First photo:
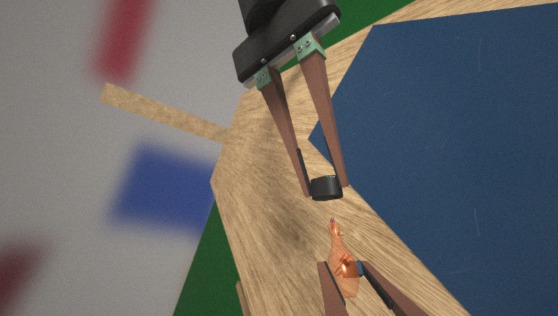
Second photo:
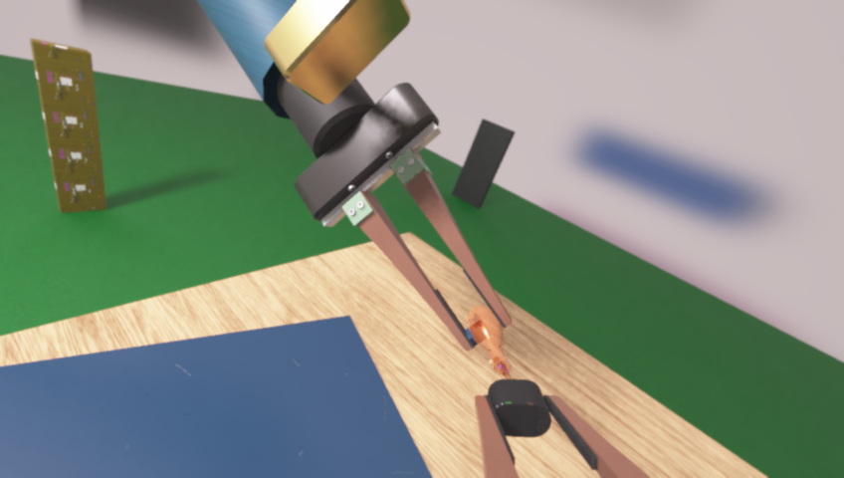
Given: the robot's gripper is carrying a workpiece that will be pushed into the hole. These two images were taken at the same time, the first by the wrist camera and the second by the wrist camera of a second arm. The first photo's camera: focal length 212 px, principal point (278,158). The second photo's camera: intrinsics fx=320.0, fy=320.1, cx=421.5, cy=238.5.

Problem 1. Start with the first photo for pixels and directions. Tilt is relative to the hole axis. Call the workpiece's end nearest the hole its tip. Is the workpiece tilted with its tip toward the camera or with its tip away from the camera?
It's tilted 16° with its tip away from the camera.

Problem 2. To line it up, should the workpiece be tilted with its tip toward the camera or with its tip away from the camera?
Tilt it 16° with its tip toward the camera.

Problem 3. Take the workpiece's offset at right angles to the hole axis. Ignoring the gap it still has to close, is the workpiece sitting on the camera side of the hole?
No

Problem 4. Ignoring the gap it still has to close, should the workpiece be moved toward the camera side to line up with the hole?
Yes

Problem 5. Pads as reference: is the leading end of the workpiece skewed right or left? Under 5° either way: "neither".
neither

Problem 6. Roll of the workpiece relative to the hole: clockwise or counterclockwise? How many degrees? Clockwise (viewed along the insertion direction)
38° clockwise

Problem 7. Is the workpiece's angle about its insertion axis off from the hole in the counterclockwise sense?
No.

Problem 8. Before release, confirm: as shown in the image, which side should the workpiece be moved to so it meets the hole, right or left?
Right

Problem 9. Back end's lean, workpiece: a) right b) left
a

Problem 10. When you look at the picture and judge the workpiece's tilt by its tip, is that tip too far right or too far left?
The tip is too far left.

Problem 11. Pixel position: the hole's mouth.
(335,197)

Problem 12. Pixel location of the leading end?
(331,218)

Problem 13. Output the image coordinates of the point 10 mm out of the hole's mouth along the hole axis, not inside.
(337,210)

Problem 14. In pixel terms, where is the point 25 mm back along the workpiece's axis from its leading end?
(339,252)

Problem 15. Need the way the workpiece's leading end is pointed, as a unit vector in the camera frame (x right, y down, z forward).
[-0.04, -0.78, 0.63]

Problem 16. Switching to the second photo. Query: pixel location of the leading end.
(506,376)

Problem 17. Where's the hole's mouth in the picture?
(499,393)

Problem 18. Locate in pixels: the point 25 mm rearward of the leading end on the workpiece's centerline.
(491,340)

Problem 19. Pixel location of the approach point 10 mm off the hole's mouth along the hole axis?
(496,379)

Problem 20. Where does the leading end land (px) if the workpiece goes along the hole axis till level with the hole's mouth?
(511,398)

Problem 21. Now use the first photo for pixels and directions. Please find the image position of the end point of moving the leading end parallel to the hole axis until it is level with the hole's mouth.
(329,198)

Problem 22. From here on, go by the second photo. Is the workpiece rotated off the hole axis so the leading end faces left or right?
right

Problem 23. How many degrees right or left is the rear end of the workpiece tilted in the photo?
8° left.

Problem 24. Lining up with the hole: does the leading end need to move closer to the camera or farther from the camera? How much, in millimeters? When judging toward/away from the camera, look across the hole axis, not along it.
3.5 mm closer

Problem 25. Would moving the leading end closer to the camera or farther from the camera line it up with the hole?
closer
